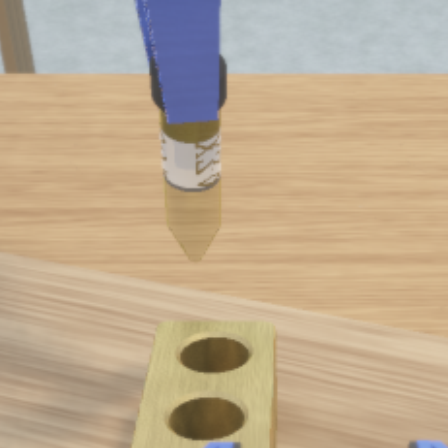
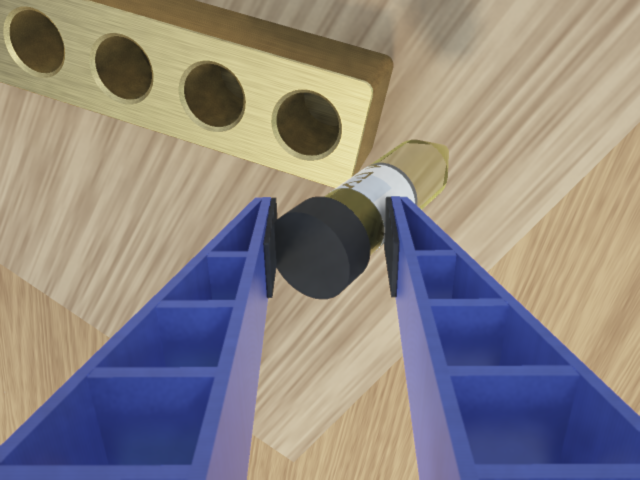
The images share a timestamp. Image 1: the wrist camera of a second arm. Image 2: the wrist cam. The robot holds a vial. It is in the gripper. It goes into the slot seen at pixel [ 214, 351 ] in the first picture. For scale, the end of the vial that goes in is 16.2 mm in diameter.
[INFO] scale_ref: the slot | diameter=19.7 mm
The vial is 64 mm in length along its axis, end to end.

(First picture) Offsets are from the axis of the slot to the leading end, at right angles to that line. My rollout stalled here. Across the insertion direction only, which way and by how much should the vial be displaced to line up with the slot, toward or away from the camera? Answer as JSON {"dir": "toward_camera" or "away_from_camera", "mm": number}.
{"dir": "toward_camera", "mm": 41}

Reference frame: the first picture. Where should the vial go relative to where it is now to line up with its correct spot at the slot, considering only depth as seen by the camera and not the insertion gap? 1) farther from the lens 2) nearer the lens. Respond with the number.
2

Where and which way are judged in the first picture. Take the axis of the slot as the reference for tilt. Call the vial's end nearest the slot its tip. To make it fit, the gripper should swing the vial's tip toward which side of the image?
Right

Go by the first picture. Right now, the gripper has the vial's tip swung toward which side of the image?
Left

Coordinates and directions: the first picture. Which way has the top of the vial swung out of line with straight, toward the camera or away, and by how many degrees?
Toward the camera, 17°

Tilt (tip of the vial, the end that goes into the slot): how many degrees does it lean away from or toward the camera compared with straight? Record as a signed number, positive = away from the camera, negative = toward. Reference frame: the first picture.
17°

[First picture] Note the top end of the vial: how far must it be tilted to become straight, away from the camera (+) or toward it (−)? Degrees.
17°

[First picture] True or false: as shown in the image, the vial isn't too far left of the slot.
False
